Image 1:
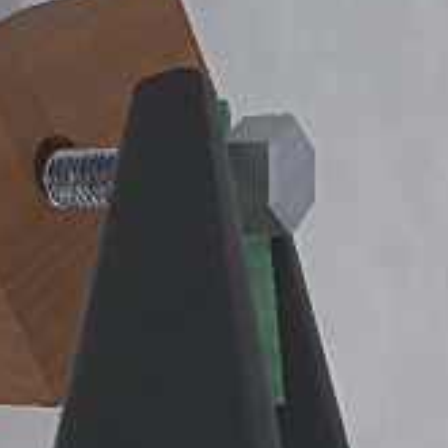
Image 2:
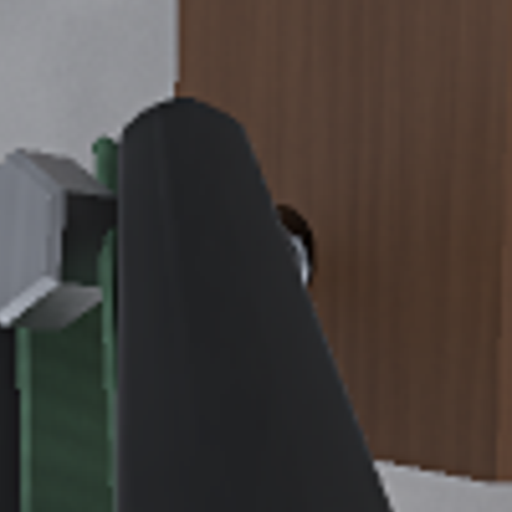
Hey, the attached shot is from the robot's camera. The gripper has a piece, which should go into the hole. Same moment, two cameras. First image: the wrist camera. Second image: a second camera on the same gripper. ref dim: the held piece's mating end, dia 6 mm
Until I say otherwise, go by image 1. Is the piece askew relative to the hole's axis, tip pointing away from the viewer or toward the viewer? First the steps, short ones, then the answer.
If it were straight, the piece would be seen about 46° from end-on
It's seen about 54° from end-on
Its tail end leans 54 - 46 = 8° away from the viewer, so its tip points toward the viewer
Answer: Toward
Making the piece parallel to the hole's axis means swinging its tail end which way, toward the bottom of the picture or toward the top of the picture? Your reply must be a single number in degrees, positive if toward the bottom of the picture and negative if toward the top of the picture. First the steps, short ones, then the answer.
Tip at (59, 178)
20 mm back along its center line: (239, 175)
If it were straight, that would be at (220, 154)
The difference has a component of 24.2 px toward the bottom of the picture
At about 11.14 px/mm, that's 24.2 / 11.14 = 2.2 mm
Its tail end leans asin(2.2 / 20) = 6° that way, so its tip points toward the top of the picture
Answer: -6
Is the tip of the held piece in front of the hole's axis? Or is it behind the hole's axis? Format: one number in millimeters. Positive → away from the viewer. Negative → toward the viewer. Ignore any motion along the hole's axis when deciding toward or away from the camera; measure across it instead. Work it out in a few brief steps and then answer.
Image 1: tip at (59, 178), hole at (60, 169)
Image 2: tip at (278, 272), hole at (280, 255)
Let g be the gap along the axis, d the offset away from image 1's camera, and s the offset downward in image 1
s ≈ 0.9 mm
In image 1 it looks -0.2 mm out along the axis: 0.71 g + 0.7 d = -0.2
In image 2 it looks 0.1 mm out along the axis: 0.75 g - 0.25 d - 0.61 s = 0.1
Solving: g = 0.6 mm, d = -0.9 mm
Answer: -0.9
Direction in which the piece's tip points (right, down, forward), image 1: [-0.85, 0.01, 0.52]
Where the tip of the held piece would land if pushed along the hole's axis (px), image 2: (285, 272)
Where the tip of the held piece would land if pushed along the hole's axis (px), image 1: (55, 179)
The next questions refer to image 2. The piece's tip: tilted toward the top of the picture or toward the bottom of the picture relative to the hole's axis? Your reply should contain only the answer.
Down
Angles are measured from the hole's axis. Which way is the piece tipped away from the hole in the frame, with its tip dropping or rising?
dropping
